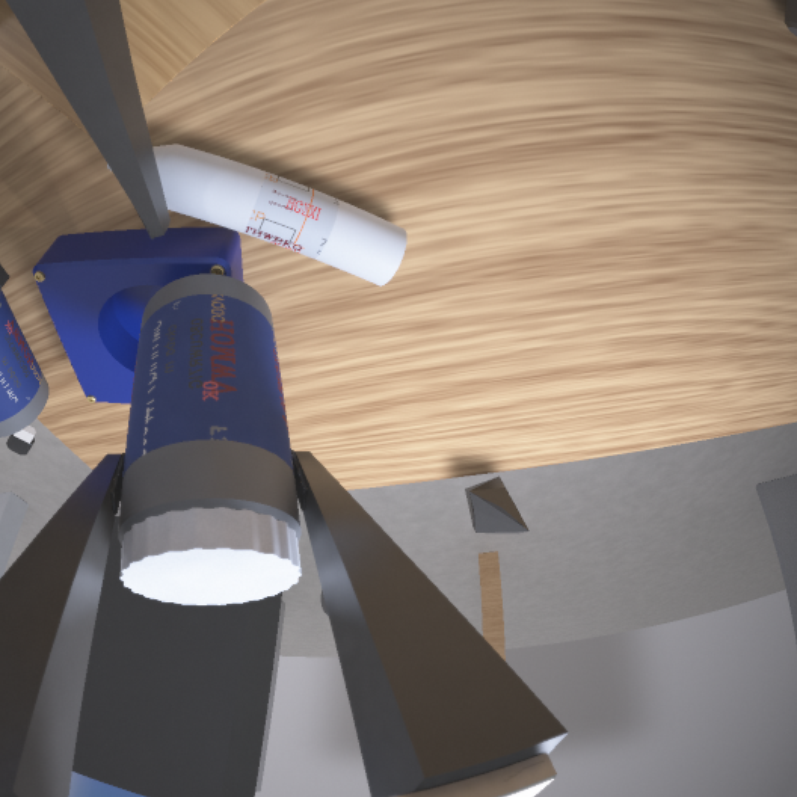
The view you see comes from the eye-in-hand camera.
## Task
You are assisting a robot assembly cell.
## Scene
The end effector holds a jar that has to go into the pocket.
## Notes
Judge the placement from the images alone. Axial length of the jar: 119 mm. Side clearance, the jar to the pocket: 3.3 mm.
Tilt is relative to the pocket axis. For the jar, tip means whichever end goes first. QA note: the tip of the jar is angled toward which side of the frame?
Left
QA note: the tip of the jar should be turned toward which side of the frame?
Right
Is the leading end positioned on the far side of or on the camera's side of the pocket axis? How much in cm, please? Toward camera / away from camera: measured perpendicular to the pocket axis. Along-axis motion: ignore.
Camera's side, 2.50 cm
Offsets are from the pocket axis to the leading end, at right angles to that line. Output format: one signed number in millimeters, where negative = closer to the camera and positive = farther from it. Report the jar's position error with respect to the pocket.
-25.0
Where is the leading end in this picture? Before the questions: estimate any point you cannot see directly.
(207, 324)
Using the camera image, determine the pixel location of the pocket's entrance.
(159, 338)
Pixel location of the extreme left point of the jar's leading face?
(147, 312)
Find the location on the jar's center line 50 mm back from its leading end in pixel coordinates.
(207, 409)
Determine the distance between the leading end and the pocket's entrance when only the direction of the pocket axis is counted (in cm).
0.66 cm
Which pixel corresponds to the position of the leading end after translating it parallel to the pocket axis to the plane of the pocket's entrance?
(209, 315)
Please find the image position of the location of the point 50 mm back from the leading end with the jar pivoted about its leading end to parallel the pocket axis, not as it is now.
(182, 407)
